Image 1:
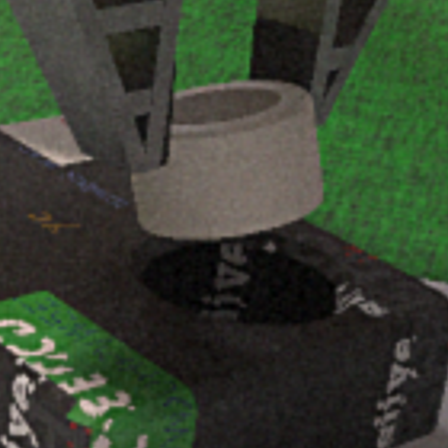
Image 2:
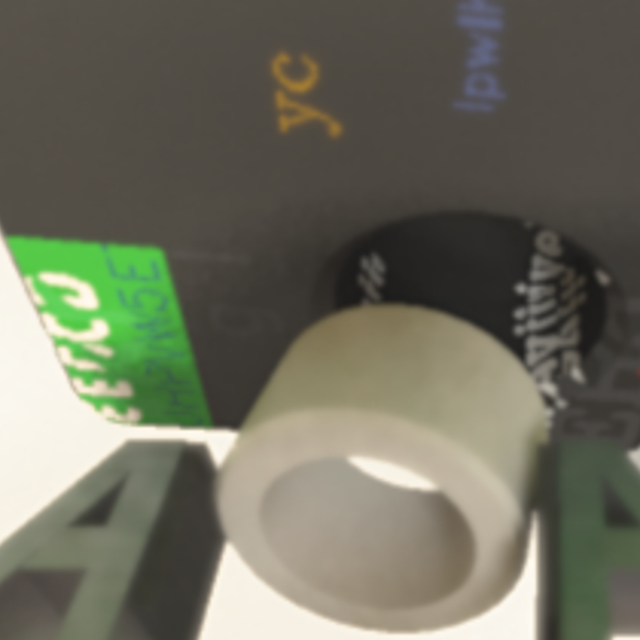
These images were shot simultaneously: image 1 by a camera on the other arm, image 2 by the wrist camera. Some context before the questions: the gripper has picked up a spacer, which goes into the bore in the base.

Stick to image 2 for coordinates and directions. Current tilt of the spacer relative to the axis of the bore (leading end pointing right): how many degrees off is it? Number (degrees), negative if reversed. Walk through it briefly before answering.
Leading end at (411,420)
10 mm back along its center line: (382,499)
If it were straight, that would be at (399,518)
The difference has a component of 18.4 px left
At about 12.01 px/mm, that's 18.4 / 12.01 = 1.5 mm
Its back end leans asin(1.5 / 10) = 9° that way, so its leading end points right
Final answer: 9
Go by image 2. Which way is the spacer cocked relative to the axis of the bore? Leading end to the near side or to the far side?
far side
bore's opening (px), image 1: (243,272)
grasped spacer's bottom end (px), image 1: (230,205)
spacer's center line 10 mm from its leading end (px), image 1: (220,135)
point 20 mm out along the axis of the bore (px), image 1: (263,140)
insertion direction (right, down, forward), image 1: [-0.12, 0.90, 0.42]
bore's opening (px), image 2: (470,328)
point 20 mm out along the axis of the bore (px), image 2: (458,504)
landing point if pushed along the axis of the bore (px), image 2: (422,327)
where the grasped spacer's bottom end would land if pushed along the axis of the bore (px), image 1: (220,280)
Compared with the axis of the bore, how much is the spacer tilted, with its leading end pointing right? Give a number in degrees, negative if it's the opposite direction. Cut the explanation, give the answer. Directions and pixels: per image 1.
15
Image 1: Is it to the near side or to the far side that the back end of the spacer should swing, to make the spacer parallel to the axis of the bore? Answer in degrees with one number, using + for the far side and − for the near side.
-3
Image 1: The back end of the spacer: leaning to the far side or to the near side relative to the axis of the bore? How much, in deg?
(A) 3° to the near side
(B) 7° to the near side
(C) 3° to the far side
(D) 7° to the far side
C
